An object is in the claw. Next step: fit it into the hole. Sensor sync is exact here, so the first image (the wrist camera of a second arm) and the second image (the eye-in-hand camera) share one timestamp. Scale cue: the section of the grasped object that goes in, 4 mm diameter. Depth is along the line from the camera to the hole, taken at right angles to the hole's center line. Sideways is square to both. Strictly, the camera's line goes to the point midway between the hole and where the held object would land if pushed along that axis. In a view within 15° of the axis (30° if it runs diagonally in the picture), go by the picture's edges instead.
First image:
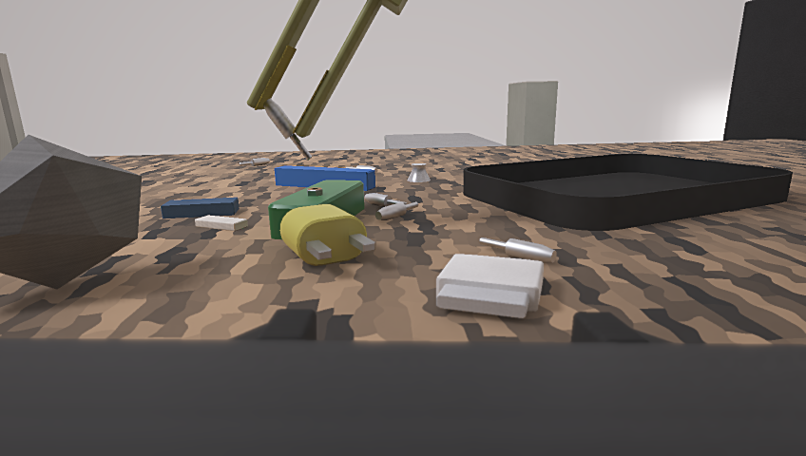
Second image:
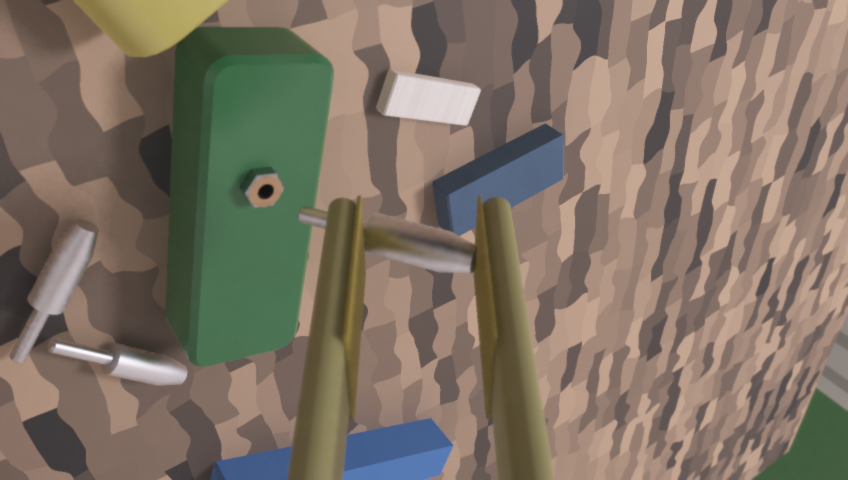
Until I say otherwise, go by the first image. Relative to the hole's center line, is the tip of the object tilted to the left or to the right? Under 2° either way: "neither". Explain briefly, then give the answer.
Tip at (310, 159)
30 mm back along its center line: (279, 118)
If it were straight, that would be at (306, 109)
The difference has a component of 27.8 px to the left
At about 1.69 px/mm, that's 27.8 / 1.69 = 16.4 mm
Its tail end leans asin(16.4 / 30) = 33° that way, so its tip points to the right
Answer: right
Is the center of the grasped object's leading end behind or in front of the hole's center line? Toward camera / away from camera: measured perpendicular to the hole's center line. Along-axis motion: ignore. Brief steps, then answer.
The first image: tip at (310, 159), hole at (314, 188)
The second image: tip at (301, 213), hole at (265, 191)
Let g be the gap along the axis, d the offset away from the first image's camera, and s the offset to the right in the first image
s ≈ -1.6 mm
In the first image it looks 18.5 mm out along the axis: 0.98 g + 0.17 d = 18.5
In the second image it looks 8.9 mm out along the axis: 0.62 g + 0.75 d - 0.21 s = 8.9
Solving: g = 19.7 mm, d = -4.9 mm
Answer: in front
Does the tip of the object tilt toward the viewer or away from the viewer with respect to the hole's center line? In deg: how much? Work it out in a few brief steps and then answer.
If it were straight, the object would be seen about 83° from end-on
It's seen about 91° from end-on
Its tail end leans 91 - 83 = 8° away from the viewer, so its tip points toward the viewer
Answer: 8° toward
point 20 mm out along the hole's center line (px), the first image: (312, 157)
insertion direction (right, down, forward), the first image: [0.02, 0.96, 0.28]
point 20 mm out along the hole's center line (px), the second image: (301, 232)
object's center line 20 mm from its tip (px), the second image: (380, 234)
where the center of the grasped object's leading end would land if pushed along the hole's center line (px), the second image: (265, 173)
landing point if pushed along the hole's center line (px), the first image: (312, 190)
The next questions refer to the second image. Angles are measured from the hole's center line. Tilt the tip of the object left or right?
Right
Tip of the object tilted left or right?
Left
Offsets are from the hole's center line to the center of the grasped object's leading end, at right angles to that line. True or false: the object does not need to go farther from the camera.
False
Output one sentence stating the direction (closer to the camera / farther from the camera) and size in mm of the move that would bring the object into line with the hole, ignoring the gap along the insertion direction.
Move it 4.2 mm farther from the camera.
